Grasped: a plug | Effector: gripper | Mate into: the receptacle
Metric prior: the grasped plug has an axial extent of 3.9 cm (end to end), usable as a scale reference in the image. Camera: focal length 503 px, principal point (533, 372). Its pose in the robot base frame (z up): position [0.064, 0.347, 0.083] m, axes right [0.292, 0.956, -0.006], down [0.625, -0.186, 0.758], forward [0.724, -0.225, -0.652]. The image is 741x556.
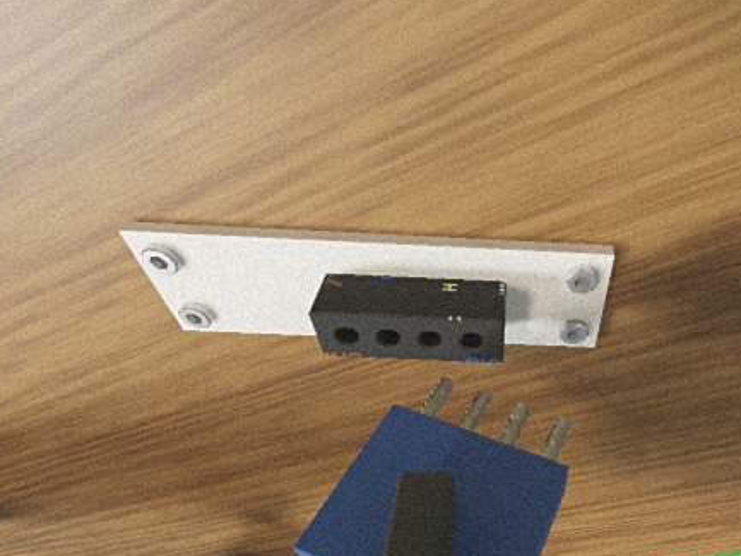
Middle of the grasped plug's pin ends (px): (503, 401)
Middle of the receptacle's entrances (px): (410, 339)
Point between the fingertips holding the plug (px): (438, 518)
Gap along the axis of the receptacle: 10 mm
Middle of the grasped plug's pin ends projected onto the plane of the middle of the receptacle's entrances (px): (506, 362)
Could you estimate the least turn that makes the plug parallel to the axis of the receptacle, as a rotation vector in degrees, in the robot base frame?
[-21, 5, 0]
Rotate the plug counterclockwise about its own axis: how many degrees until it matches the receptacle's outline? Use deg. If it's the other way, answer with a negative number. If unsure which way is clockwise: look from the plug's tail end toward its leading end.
-1
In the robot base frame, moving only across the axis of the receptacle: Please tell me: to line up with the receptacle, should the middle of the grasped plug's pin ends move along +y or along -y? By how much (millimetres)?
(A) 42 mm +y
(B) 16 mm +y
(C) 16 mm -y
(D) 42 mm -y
C
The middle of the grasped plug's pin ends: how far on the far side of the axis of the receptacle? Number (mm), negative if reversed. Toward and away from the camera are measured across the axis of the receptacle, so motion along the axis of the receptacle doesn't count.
3
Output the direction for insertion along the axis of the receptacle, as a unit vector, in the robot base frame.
[0.00, 0.00, -1.00]
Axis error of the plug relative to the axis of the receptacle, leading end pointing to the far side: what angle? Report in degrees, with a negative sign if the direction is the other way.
-6
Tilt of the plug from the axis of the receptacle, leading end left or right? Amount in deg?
Right, 20 degrees
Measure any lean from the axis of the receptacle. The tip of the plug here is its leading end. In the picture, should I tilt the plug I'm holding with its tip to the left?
Yes
